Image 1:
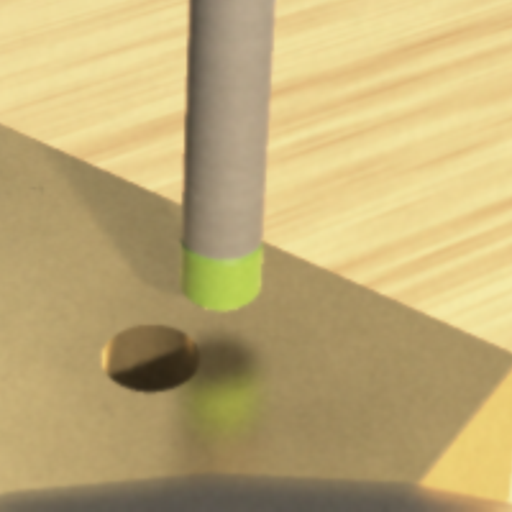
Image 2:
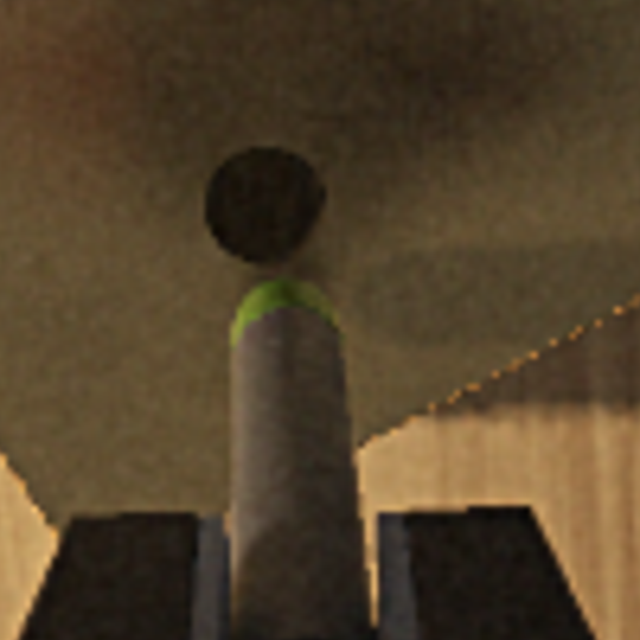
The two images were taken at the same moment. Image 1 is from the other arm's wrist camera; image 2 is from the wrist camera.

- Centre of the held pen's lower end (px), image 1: (219, 289)
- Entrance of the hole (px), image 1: (151, 357)
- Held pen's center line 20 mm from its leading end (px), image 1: (225, 157)
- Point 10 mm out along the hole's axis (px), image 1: (150, 294)
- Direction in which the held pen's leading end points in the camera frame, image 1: [-0.04, 0.92, 0.40]
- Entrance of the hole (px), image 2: (265, 206)
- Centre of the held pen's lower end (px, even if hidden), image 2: (287, 323)
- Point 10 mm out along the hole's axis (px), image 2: (264, 236)
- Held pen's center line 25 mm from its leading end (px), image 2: (292, 431)
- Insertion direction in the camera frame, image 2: [-0.02, -0.34, 0.94]
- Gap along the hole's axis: 5.6 mm
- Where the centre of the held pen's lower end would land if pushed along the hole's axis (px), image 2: (286, 305)
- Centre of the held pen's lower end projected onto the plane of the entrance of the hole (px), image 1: (219, 324)
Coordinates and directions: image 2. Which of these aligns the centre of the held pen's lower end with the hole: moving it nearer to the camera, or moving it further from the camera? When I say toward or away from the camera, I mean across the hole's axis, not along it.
Nearer
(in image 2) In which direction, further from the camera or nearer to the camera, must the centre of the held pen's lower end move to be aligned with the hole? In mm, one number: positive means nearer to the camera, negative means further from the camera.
10.4
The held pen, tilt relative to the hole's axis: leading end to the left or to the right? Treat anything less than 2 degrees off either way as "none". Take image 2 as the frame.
none
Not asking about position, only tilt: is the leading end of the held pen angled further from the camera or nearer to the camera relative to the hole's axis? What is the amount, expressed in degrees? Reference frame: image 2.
Nearer, 2 degrees
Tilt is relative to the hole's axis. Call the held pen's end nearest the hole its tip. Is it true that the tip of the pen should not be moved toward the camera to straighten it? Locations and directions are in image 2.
Yes
